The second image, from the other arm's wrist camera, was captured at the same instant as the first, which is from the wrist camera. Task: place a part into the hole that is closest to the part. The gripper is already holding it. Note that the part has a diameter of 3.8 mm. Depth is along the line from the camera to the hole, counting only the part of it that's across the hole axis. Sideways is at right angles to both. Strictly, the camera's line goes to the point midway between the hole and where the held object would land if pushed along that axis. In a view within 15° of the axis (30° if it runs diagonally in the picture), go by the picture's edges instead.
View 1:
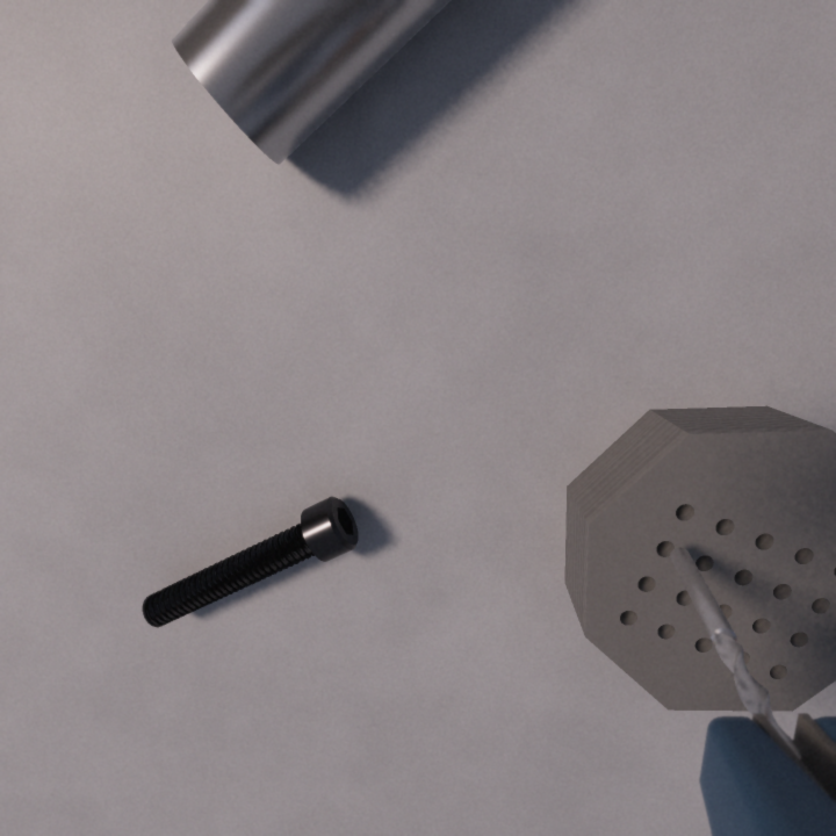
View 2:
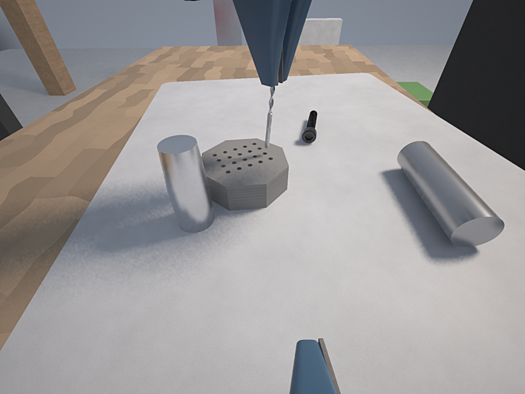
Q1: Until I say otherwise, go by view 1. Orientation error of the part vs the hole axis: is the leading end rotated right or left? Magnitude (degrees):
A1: Right, 7 deg

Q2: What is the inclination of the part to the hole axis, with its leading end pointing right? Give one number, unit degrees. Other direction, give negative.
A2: 7

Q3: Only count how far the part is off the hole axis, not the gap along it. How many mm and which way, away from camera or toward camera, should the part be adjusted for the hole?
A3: 1.6 mm away from the camera.

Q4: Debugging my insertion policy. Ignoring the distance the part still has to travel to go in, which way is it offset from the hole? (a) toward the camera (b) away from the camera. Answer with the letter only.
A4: a

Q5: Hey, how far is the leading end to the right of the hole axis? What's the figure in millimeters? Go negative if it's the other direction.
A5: 1.5

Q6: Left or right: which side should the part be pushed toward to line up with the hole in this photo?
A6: left
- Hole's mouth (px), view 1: (665, 549)
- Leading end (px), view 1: (679, 554)
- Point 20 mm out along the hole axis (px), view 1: (706, 599)
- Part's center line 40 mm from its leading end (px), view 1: (752, 691)
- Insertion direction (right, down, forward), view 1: [0.06, -0.24, 0.97]
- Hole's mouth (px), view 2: (264, 153)
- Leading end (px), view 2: (266, 147)
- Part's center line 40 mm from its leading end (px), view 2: (271, 97)
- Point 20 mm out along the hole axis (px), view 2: (264, 132)
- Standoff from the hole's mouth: 6.7 mm
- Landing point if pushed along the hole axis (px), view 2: (266, 154)
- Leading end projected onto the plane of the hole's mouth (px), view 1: (667, 540)

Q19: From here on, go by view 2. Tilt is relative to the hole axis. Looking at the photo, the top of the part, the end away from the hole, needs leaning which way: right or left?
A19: left

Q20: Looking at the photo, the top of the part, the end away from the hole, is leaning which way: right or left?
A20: right
